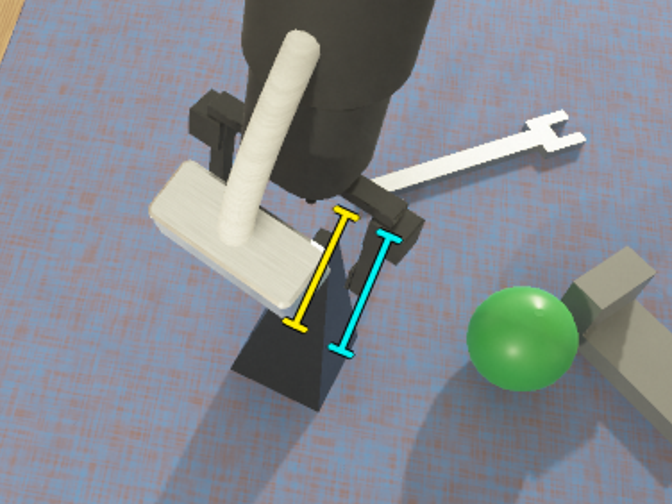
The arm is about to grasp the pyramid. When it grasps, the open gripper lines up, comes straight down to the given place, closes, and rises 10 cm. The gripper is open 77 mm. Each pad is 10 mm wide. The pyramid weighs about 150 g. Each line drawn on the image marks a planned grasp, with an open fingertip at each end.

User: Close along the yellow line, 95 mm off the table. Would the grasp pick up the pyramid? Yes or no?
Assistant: Yes
